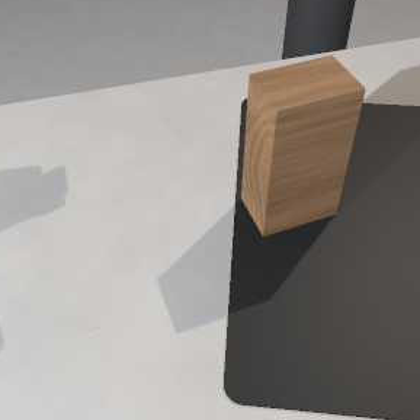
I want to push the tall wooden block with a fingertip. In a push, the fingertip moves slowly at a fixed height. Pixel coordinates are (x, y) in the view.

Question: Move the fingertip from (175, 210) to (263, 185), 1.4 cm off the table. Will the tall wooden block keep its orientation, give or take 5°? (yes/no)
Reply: no
